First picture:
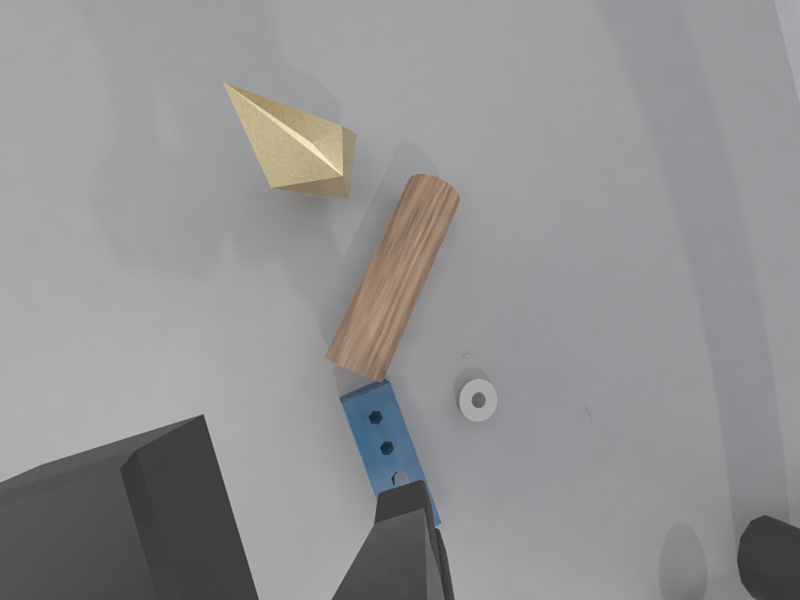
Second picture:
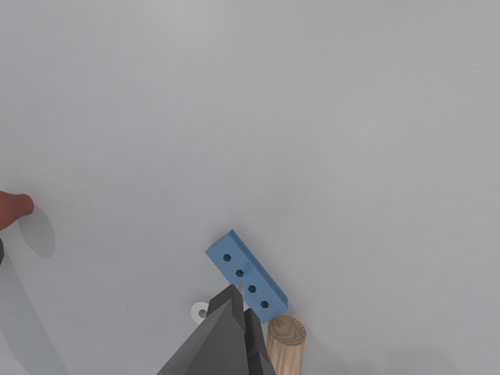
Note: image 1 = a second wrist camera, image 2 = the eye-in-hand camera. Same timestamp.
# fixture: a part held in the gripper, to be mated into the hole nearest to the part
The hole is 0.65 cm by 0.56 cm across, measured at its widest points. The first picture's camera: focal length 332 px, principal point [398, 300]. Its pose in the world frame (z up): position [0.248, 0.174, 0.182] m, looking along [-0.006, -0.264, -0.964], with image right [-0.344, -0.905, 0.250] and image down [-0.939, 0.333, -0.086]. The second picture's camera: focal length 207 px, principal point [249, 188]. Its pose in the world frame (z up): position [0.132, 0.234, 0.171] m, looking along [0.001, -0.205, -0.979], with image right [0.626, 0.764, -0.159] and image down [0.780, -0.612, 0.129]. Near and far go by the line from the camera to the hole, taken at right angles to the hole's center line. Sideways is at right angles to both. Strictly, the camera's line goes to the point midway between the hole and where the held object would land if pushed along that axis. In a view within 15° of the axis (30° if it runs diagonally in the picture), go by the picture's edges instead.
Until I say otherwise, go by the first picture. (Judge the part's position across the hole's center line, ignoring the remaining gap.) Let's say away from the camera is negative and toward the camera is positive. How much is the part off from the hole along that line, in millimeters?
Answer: +4.3 mm

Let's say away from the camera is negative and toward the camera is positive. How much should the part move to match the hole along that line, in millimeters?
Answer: -4.3 mm

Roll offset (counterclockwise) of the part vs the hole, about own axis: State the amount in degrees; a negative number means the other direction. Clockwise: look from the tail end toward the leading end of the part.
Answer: -3

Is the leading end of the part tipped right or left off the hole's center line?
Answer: right
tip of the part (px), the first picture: [401, 476]
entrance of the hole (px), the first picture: [398, 478]
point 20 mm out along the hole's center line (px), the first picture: [411, 501]
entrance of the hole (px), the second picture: [239, 273]
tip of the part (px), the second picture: [240, 285]
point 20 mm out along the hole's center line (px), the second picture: [233, 290]
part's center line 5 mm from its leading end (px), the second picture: [240, 289]
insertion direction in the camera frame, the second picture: [0.16, -0.13, 0.98]
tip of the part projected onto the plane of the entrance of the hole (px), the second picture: [242, 278]
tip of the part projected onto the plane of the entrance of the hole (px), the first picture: [396, 468]
